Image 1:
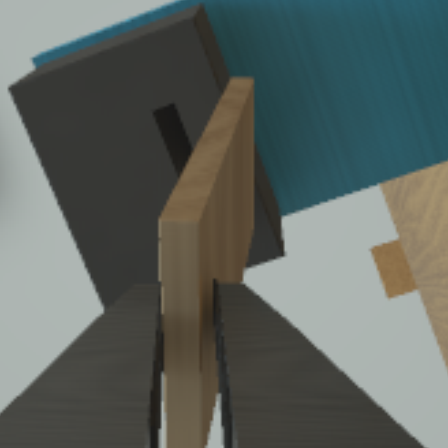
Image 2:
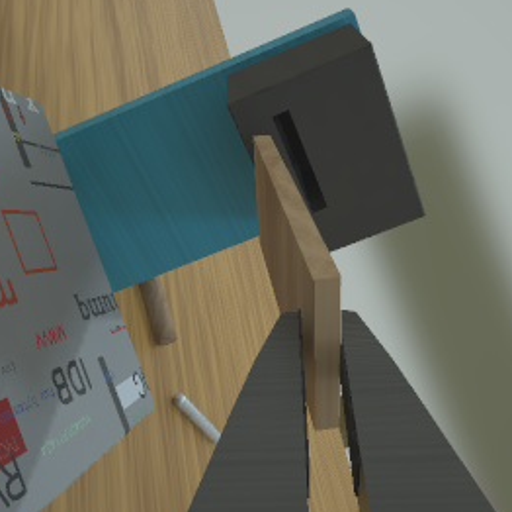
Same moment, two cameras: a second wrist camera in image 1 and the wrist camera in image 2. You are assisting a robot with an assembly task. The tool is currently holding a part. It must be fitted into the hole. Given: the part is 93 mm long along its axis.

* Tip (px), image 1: [242, 154]
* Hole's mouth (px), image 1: [190, 176]
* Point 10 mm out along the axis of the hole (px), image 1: [188, 188]
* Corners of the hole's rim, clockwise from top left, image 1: [151, 111], [174, 102], [228, 240], [206, 247]
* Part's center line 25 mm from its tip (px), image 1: [232, 187]
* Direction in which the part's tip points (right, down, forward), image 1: [0.15, -0.29, 0.95]
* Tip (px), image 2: [264, 189]
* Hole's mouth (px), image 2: [300, 163]
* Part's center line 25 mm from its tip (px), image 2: [275, 220]
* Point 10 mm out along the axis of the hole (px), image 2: [304, 175]
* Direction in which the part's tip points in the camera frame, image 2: [-0.16, -0.44, 0.89]
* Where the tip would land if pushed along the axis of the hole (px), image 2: [263, 184]
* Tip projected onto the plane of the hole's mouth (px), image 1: [243, 150]

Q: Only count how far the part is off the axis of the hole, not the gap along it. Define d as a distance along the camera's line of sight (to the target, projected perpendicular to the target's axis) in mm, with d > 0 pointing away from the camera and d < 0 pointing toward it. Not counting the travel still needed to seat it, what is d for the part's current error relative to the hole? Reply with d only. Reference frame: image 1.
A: -8

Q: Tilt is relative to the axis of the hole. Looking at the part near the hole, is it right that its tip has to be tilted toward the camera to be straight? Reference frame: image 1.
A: No

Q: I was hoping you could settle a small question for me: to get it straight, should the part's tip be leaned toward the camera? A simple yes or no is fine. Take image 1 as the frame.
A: No

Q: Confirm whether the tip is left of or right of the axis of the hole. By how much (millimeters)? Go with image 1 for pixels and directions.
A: 12 mm right

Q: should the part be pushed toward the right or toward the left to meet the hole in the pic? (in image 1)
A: toward the left

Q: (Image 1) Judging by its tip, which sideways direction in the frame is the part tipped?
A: Right

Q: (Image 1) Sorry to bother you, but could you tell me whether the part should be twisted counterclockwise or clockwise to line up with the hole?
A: Counterclockwise

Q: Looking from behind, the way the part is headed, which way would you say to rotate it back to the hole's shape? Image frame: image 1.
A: Counterclockwise.
